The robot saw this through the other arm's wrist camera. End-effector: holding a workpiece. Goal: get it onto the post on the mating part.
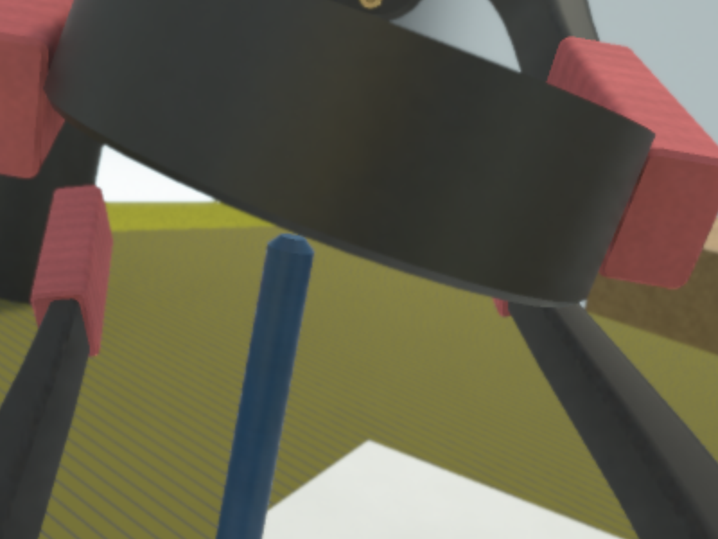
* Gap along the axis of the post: 11.7 mm
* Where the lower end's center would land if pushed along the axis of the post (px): x=286, y=313
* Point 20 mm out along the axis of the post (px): x=320, y=83
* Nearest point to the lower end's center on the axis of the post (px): x=308, y=148
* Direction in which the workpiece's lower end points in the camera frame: [-0.35, 0.93, 0.10]
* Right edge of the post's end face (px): x=305, y=239
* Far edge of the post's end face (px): x=293, y=234
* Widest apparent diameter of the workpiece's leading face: 581 px
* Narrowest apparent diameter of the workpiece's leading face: 77 px
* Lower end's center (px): x=309, y=187
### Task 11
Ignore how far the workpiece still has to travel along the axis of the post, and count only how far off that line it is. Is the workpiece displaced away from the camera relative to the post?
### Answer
No
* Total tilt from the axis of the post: 10.7°
